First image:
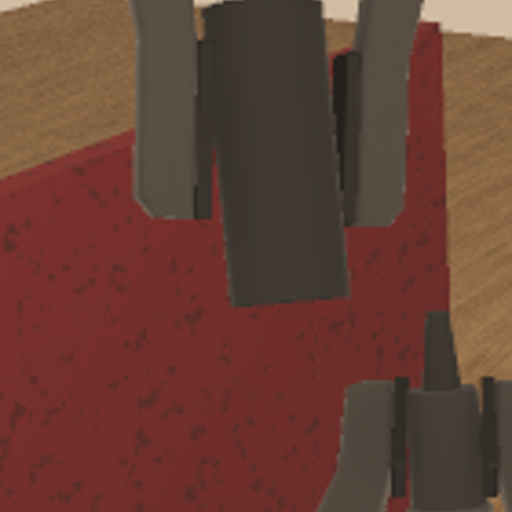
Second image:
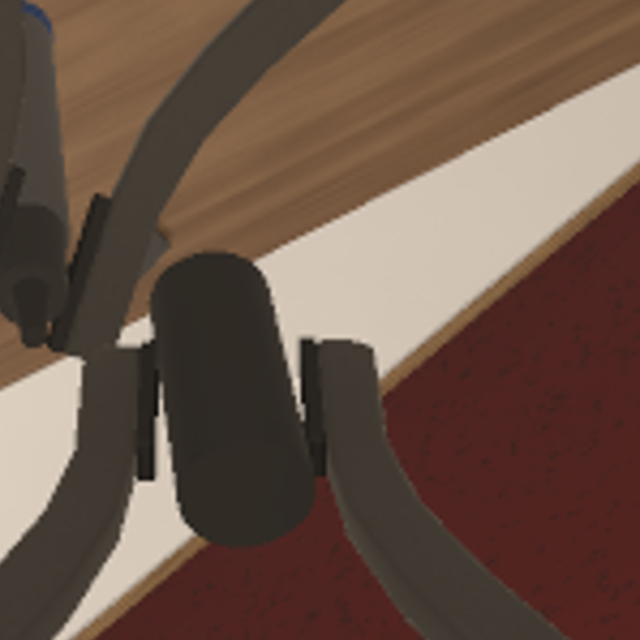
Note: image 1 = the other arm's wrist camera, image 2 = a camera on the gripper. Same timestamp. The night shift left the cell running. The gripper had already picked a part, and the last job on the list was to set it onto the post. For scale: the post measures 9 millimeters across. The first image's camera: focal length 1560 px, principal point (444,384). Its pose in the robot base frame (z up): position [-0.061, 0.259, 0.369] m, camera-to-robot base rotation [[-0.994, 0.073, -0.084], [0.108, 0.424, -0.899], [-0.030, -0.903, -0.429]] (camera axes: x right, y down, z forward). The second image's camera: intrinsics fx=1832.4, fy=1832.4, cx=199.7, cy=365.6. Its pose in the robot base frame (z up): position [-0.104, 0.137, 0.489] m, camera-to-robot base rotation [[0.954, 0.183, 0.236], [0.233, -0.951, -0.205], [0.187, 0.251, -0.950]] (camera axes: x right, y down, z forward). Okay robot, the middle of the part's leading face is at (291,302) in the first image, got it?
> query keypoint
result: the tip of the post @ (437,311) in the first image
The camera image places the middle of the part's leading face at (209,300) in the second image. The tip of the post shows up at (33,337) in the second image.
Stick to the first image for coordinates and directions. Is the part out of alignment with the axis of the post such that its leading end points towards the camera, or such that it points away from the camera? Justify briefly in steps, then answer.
If it were straight, the part would be seen about 86° from end-on
It's seen about 90° from end-on
Its rear end leans 90 - 86 = 4° away from the camera, so its leading end points towards the camera
So: Towards

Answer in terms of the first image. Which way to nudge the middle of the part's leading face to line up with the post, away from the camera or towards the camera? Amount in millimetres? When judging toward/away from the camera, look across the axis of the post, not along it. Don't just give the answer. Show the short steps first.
The first image: leading end at (291,302), post at (437,311)
The second image: leading end at (209,300), post at (33,337)
Let g be the gap along the axis, d the offset away from the first image's camera, and s the offset to the right in the first image
s ≈ -15.9 mm
In the first image it looks 1.9 mm out along the axis: 1.0 g + 0.08 d = 1.9
In the second image it looks -2.9 mm out along the axis: 0.52 g + 0.81 d - 0.27 s = -2.9
Solving: g = 2.8 mm, d = -10.6 mm
So: 10.6 mm away
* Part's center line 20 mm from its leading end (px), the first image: (272,113)
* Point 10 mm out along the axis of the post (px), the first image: (431,222)
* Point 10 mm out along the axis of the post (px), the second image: (36,389)
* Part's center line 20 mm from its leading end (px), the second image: (232,419)
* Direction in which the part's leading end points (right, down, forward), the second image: [-0.11, -0.60, 0.80]
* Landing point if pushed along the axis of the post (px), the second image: (206,287)
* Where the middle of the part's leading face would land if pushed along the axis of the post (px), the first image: (292,328)
